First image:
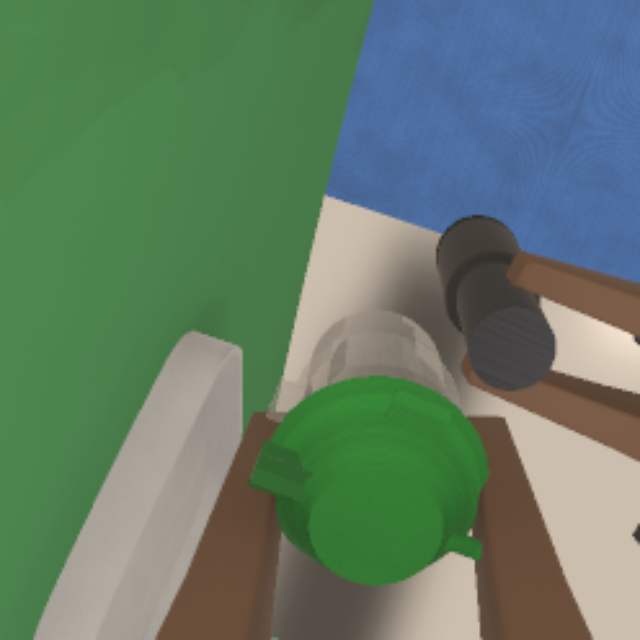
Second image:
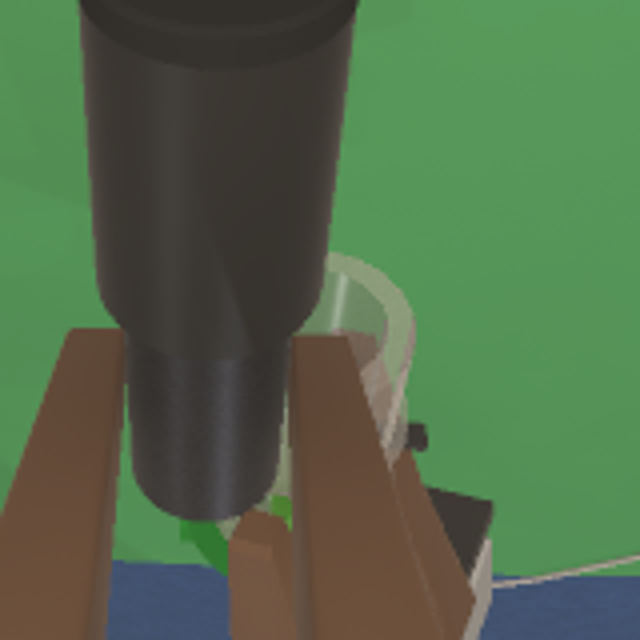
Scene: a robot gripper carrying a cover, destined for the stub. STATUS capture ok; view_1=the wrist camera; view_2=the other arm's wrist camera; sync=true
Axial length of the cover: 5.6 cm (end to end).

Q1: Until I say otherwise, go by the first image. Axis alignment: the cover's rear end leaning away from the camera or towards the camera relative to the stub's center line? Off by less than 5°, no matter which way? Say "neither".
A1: neither
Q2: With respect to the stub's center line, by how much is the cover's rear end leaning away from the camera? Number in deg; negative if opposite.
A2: -0.9
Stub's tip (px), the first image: [512, 349]
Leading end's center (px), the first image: [375, 372]
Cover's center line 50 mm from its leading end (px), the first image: [375, 505]
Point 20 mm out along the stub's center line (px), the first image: [528, 391]
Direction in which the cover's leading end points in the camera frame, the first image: [-0.06, -0.38, 0.92]
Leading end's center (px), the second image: [319, 322]
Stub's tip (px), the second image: [205, 458]
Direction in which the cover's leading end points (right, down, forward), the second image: [0.06, -0.65, -0.76]
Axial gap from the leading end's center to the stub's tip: 2.3 mm
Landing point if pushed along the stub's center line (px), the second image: [321, 310]
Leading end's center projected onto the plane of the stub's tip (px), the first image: [375, 368]
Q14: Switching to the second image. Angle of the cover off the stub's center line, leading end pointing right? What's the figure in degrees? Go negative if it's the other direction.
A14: 1.2
